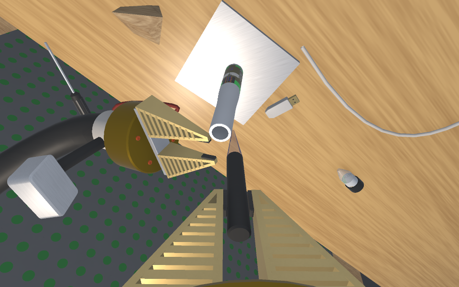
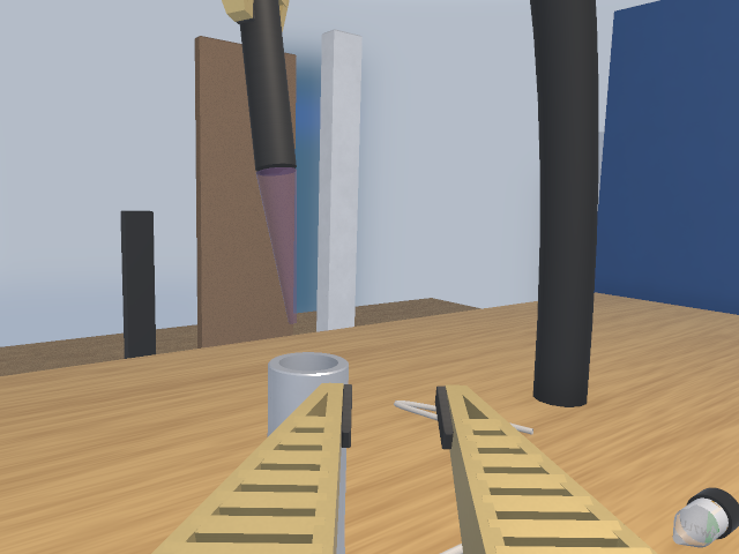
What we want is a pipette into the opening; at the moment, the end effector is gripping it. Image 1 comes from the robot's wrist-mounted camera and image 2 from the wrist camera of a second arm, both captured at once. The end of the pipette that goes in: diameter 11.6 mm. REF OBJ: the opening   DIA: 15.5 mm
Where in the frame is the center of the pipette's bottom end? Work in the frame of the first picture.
(233, 131)
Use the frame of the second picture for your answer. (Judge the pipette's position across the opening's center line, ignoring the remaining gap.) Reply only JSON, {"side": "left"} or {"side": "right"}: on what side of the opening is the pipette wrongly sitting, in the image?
{"side": "left"}
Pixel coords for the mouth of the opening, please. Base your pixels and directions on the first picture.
(220, 133)
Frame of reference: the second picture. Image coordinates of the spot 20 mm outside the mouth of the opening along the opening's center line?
(309, 287)
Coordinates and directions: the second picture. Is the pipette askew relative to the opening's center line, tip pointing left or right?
right
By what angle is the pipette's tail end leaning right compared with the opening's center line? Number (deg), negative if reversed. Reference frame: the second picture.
-7
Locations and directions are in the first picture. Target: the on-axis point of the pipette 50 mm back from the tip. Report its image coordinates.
(234, 162)
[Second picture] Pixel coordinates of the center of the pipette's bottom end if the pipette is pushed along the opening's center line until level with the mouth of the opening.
(292, 348)
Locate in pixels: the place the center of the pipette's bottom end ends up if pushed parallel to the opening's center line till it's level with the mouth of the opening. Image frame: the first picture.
(233, 126)
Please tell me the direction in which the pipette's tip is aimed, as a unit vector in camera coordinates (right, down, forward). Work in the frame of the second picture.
[0.11, 0.99, -0.01]
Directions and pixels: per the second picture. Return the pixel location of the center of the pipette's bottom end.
(292, 323)
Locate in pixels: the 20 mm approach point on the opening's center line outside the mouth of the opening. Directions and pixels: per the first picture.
(216, 146)
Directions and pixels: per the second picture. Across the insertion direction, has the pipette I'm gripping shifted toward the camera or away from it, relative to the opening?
It has shifted away from the camera.
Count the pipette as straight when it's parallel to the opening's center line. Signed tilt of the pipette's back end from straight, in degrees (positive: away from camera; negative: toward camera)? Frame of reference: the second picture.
+9°
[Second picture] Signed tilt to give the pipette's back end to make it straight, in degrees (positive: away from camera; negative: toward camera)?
-9°
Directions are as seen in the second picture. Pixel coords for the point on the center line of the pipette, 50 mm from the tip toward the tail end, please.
(274, 149)
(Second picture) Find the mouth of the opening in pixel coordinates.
(308, 362)
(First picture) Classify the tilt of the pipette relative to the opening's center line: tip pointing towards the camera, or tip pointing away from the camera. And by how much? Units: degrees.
away, 10 degrees
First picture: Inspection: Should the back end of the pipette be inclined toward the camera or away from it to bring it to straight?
The back end should be inclined 10° away from the camera.
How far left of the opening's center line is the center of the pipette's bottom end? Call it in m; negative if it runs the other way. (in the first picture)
-0.0111
